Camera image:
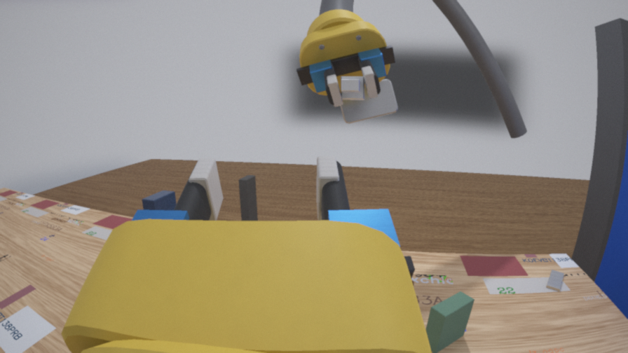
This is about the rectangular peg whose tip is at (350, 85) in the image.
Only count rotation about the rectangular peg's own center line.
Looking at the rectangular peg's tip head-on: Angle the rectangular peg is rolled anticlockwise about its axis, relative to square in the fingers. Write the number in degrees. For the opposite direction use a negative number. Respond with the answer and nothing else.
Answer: -15
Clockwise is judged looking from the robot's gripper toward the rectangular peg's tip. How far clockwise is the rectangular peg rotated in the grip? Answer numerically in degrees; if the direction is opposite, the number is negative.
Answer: -15
